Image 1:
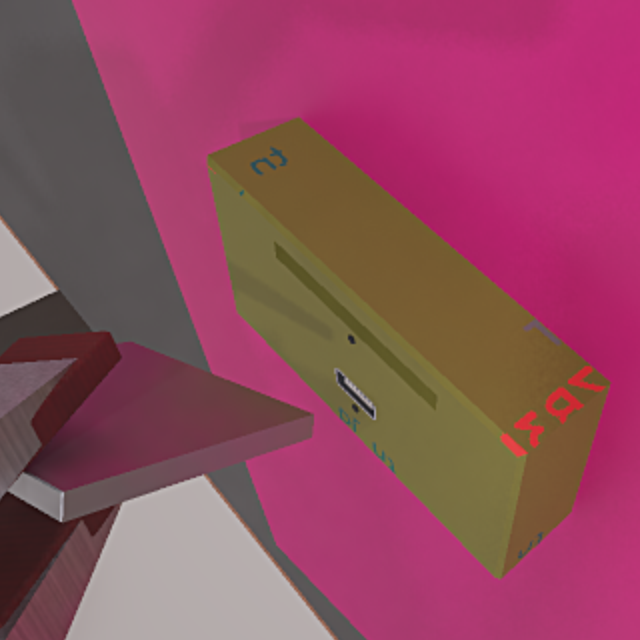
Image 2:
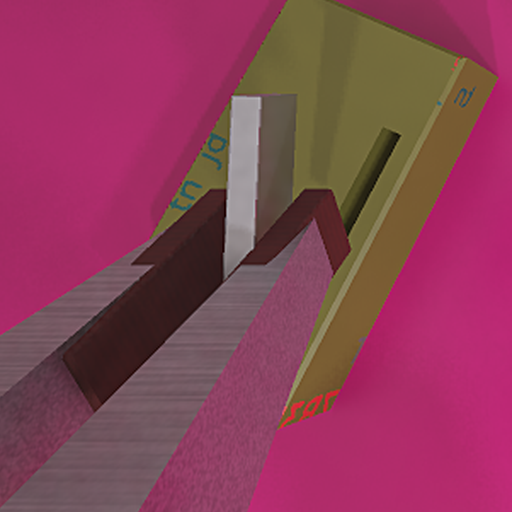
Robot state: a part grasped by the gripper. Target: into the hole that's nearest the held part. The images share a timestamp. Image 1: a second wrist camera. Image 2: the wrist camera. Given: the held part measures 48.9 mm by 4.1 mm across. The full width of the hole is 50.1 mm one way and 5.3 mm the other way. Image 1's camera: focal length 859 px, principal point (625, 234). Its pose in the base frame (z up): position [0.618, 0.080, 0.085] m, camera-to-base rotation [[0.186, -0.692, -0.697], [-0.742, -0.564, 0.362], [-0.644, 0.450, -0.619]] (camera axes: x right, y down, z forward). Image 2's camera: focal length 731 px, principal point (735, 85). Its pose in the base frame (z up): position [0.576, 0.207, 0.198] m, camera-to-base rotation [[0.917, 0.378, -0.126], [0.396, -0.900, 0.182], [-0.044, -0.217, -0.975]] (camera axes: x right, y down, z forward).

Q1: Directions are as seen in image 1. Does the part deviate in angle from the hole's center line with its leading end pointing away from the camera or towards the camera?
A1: Away
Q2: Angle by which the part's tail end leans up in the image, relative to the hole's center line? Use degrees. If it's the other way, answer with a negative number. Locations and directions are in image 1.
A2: 15
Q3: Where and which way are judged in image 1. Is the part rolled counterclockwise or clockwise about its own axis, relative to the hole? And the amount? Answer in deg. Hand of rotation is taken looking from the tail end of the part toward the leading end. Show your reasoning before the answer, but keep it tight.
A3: Across its leading end, its midline runs from (215, 396) to (216, 374)
Matched to the hole, that would run from (212, 394) to (219, 376)
So it's rolled about 23° counterclockwise
Answer: 23 degrees counterclockwise
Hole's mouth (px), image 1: (351, 322)
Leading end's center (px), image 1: (215, 385)
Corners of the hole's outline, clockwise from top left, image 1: (273, 240), (436, 395), (435, 411), (276, 257)
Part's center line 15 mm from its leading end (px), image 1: (133, 405)
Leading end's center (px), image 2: (280, 212)
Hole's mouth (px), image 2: (342, 225)
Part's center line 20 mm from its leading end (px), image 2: (262, 229)
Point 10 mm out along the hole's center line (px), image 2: (317, 224)
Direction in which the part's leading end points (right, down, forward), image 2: [-0.41, 0.00, 0.91]
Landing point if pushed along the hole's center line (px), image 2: (351, 217)
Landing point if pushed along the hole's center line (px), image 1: (342, 310)
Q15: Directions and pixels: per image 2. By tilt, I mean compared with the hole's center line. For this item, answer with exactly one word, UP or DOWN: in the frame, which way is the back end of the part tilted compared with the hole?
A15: DOWN
